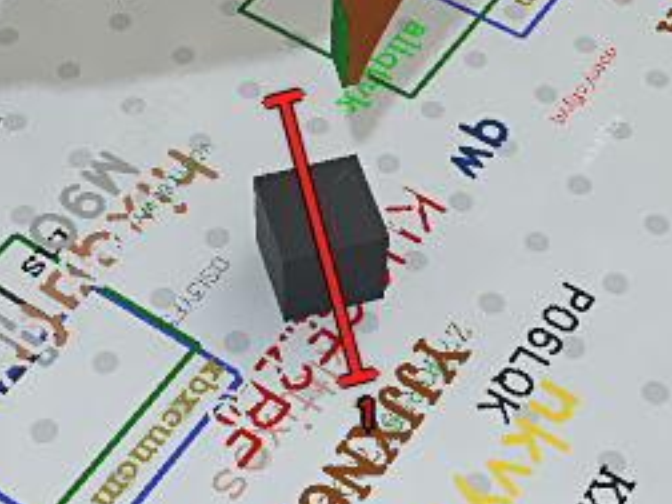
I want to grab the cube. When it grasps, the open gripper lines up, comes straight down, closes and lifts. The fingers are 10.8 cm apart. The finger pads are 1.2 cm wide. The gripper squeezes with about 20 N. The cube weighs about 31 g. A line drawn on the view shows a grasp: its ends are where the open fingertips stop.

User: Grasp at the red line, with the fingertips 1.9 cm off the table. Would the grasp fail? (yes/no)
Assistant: no
